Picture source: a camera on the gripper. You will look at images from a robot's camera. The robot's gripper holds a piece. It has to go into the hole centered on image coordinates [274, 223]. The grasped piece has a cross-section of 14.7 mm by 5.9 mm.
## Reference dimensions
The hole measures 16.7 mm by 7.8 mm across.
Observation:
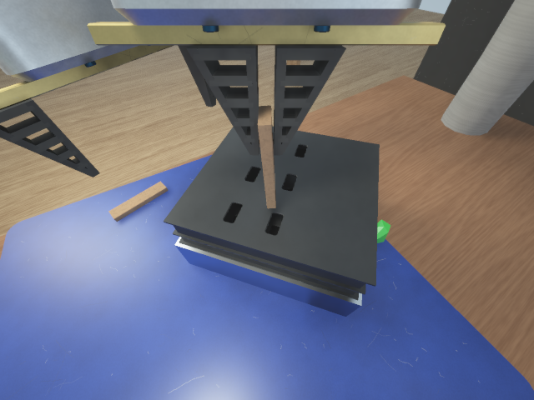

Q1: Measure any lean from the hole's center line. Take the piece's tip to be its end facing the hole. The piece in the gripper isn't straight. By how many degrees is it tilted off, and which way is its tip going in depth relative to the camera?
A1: 2°, tip away from the camera
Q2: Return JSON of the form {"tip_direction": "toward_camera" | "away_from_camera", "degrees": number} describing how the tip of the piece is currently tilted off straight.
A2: {"tip_direction": "away_from_camera", "degrees": 2}
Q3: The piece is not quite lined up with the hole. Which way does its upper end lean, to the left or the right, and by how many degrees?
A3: To the left, 3°
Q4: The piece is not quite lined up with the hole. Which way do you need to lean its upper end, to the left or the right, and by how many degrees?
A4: To the right, 3°
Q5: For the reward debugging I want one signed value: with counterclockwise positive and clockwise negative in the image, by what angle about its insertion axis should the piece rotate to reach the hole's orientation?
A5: -19°
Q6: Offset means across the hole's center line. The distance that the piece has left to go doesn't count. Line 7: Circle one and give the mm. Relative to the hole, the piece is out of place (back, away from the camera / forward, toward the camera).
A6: Back, away from the camera, 13.1 mm
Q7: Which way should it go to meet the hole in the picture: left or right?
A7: Right
